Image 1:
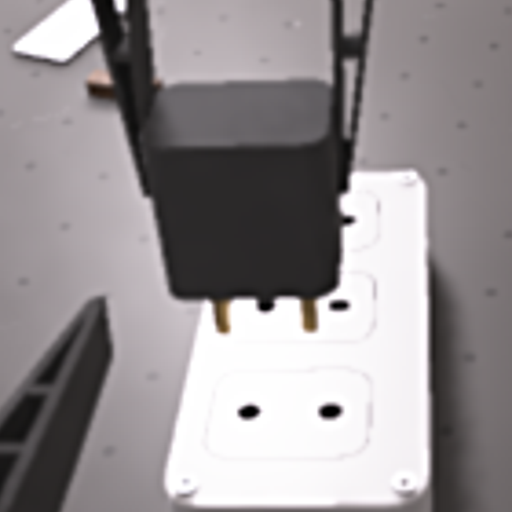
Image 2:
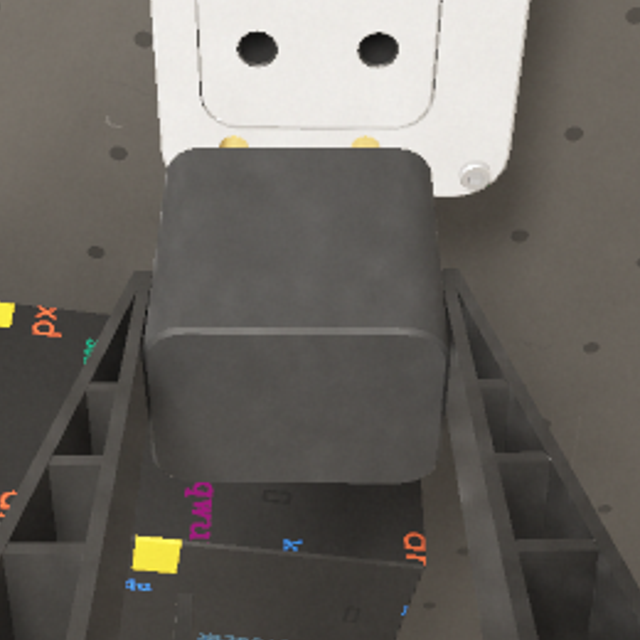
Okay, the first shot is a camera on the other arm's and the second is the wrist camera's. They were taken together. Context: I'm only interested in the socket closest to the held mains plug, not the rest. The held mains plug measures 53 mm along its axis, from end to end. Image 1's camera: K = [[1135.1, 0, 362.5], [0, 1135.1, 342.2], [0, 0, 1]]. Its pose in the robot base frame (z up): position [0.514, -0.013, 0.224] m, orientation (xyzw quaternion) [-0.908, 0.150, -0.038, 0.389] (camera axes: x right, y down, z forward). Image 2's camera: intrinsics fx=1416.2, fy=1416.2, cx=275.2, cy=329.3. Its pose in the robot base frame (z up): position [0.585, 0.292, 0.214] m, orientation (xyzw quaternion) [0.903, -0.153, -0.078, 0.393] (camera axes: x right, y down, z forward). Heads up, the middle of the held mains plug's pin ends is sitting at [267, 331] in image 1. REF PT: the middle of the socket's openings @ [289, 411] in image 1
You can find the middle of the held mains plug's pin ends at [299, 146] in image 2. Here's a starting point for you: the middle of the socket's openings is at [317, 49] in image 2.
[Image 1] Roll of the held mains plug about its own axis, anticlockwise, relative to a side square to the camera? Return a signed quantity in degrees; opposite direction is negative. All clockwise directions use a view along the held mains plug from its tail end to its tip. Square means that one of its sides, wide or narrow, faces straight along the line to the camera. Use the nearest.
-9.8
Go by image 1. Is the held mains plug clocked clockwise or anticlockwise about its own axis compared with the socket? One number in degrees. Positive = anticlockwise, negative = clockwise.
0.5
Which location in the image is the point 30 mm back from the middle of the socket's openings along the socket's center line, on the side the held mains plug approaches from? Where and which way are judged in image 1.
[277, 310]
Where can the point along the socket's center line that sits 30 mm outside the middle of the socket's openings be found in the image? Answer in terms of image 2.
[317, 163]
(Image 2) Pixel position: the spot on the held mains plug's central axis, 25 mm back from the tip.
[298, 257]
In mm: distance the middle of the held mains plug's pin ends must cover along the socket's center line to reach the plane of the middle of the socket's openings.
25 mm
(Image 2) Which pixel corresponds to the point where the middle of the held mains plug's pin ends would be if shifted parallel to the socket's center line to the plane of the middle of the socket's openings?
[301, 53]
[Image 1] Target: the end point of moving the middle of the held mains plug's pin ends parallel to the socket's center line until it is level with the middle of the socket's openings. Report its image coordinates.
[278, 414]
